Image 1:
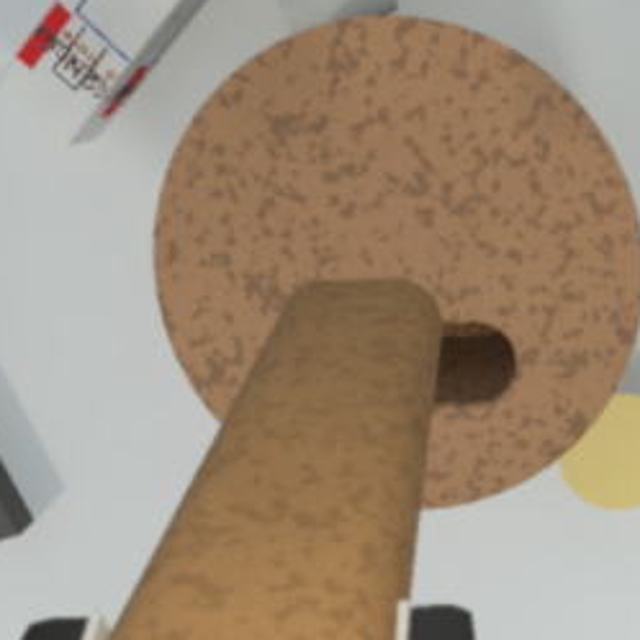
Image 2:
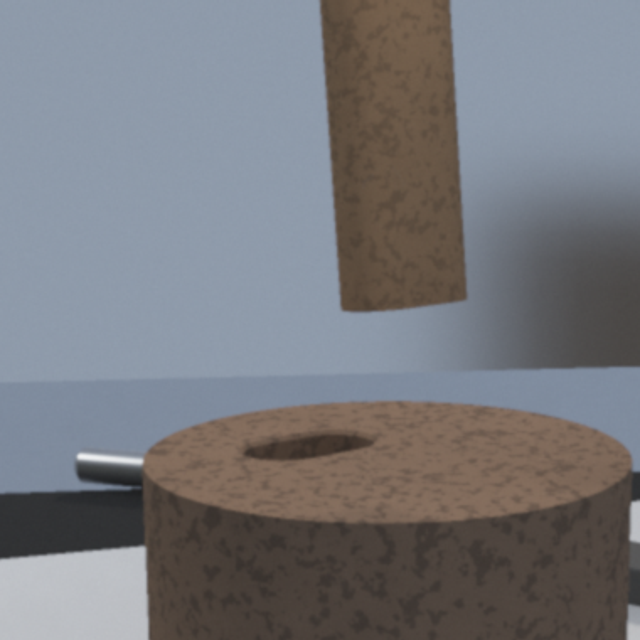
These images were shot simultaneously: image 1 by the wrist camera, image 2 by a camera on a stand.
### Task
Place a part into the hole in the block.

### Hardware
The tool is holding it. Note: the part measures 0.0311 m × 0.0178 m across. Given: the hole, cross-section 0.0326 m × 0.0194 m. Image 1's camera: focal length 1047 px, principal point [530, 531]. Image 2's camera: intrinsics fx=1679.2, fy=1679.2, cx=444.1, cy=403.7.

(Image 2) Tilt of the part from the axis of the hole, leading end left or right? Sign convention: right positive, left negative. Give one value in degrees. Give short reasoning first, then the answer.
Leading end at [404, 304]
50 mm back along its center line: [390, 76]
If it were straight, that would be at [404, 75]
The difference has a component of 13.8 px left
At about 4.6 px/mm, that's 13.8 / 4.6 = 3.0 mm
Its tail end leans asin(3.0 / 50) = 3° that way, so its leading end points right
Answer: 3
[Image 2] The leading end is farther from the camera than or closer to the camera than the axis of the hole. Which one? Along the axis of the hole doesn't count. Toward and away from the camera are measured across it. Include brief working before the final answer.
Image 2: leading end at [404, 304], hole at [309, 444]
Image 1: leading end at [362, 324], hole at [446, 365]
Let g be the gap along the axis, d the offset away from image 2's camera, and s the offset to the right in image 2
s ≈ 21.9 mm
In image 2 it looks 30.9 mm out along the axis: 0.97 g + 0.24 d - 0.01 s = 30.9
In image 1 it looks -4.8 mm out along the axis: 0.28 g + 0.87 d - 0.4 s = -4.8
Solving: g = 33.6 mm, d = -6.3 mm
Answer: Closer
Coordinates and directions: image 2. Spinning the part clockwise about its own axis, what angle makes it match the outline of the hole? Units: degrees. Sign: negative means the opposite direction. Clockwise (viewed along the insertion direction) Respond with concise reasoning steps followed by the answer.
Across its leading end, its midline runs from [350, 311] to [456, 297]
Matched to the hole, that would run from [350, 311] to [456, 297]
So it's rolled about 0°
Answer: 0
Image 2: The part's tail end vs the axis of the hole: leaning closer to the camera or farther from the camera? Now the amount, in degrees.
Farther, 4°
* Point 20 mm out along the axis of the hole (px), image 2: [308, 359]
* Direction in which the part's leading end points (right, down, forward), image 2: [0.06, 0.99, 0.15]
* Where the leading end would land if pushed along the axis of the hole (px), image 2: [405, 450]
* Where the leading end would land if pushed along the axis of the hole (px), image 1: [380, 288]
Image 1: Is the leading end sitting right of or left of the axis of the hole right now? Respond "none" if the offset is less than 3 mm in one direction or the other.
Left
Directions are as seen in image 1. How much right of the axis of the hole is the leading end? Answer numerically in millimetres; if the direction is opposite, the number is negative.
-14.1
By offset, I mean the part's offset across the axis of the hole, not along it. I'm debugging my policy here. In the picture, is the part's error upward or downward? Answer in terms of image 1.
Upward
